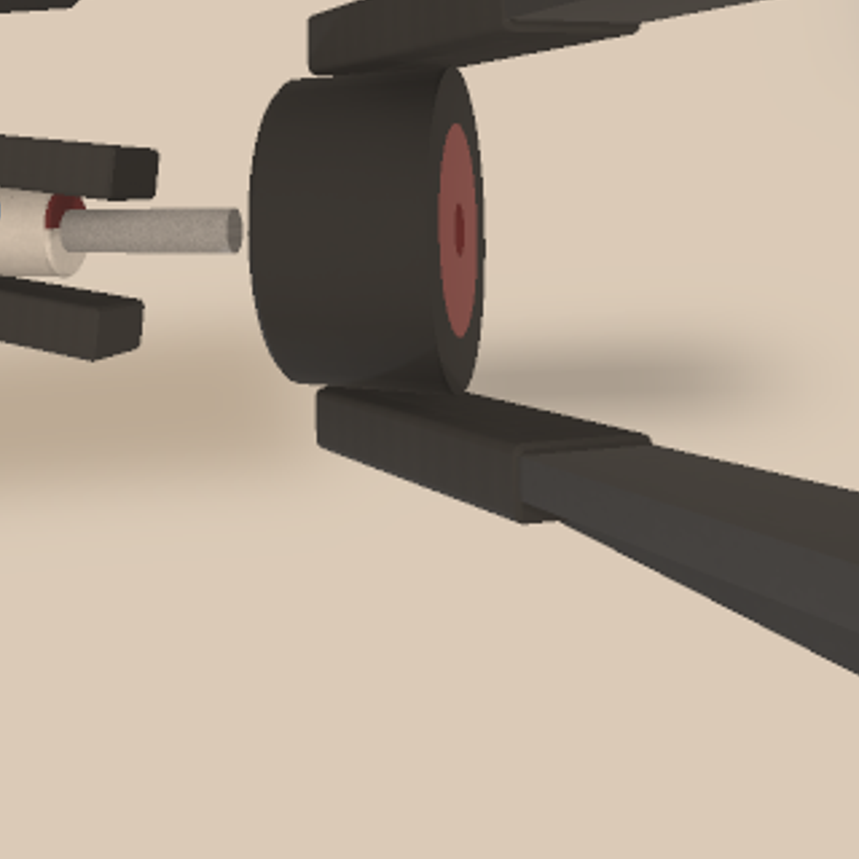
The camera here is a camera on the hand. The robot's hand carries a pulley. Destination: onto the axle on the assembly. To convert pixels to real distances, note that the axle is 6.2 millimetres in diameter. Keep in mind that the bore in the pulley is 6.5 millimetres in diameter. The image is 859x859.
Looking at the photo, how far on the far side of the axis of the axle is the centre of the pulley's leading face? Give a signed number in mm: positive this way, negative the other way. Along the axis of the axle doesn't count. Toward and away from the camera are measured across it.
-1.6
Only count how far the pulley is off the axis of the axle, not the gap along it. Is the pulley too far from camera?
No
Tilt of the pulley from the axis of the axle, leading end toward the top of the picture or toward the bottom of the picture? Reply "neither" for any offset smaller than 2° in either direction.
neither
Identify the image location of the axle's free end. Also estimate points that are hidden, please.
(234, 230)
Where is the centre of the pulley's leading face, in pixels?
(296, 230)
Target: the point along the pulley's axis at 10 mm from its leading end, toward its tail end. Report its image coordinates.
(379, 230)
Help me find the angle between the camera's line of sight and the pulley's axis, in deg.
73
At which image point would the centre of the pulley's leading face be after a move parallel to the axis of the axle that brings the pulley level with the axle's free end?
(230, 230)
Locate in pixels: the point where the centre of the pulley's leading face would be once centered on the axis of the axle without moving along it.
(300, 230)
